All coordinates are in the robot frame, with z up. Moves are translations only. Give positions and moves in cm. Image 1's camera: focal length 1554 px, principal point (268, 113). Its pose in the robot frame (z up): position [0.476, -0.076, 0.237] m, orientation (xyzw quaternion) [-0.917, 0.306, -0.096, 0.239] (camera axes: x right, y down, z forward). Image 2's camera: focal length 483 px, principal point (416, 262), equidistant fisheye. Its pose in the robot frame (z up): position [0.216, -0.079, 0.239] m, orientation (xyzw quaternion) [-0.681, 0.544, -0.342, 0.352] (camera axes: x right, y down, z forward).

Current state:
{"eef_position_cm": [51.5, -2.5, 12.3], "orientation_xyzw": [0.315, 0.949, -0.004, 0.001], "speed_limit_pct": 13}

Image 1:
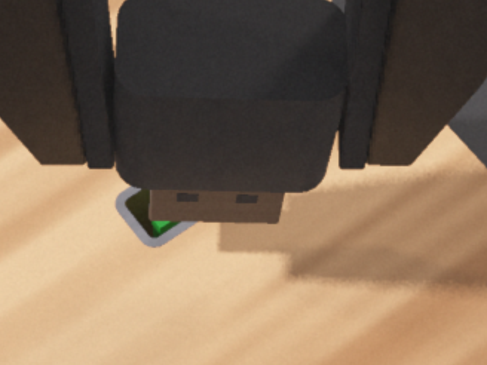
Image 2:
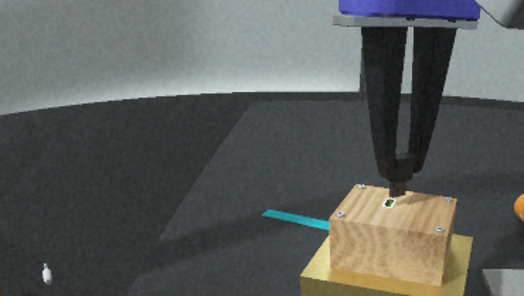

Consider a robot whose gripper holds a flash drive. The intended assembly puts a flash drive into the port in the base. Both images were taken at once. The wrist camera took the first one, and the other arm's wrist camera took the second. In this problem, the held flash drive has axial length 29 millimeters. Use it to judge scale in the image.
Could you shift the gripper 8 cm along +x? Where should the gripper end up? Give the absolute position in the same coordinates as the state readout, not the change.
[59.5, -2.5, 12.3]
